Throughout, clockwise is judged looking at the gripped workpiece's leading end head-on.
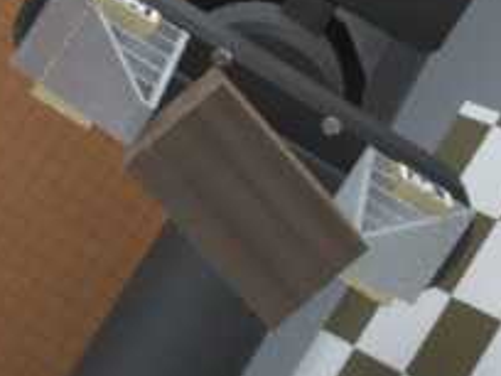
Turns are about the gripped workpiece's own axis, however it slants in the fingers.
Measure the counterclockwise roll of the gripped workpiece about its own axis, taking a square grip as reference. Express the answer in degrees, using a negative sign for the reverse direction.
-17.1

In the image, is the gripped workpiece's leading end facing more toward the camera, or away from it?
Toward
